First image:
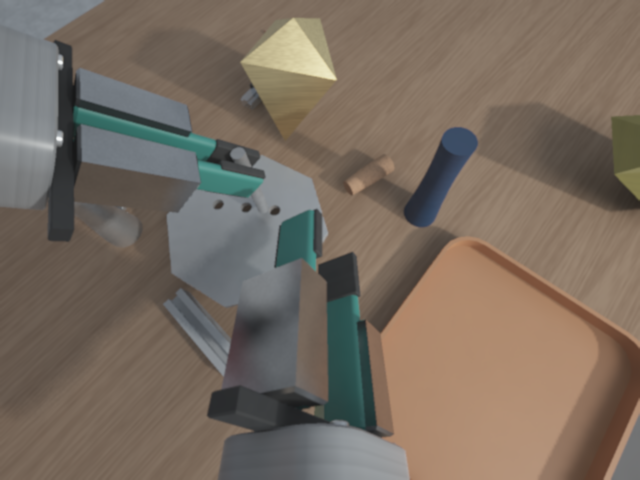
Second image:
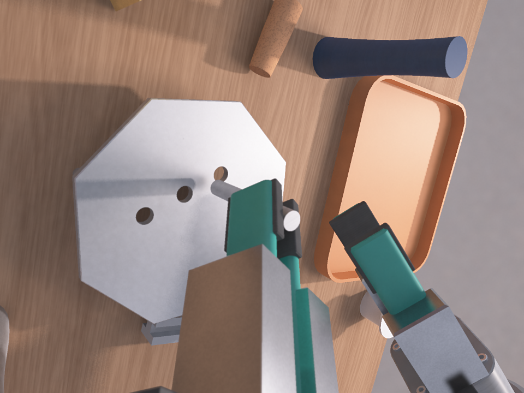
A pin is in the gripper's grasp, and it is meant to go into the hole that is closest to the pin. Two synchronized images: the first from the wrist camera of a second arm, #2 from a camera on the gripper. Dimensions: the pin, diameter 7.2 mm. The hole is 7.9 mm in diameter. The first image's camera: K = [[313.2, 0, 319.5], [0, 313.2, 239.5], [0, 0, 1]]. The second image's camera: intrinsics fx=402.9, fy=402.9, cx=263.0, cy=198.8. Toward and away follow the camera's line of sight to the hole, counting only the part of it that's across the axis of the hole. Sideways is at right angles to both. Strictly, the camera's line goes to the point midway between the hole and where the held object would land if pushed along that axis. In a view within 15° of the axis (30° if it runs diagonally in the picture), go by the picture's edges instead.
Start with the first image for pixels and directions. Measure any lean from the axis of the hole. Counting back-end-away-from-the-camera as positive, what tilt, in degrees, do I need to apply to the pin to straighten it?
-3.0 degrees
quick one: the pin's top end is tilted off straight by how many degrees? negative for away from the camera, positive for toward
-3.0°
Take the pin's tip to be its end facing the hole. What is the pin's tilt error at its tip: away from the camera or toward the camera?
The tip is off by 3.0° toward the camera.
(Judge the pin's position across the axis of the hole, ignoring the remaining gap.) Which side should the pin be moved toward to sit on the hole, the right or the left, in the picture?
right
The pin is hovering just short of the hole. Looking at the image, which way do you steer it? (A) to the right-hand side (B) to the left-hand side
A
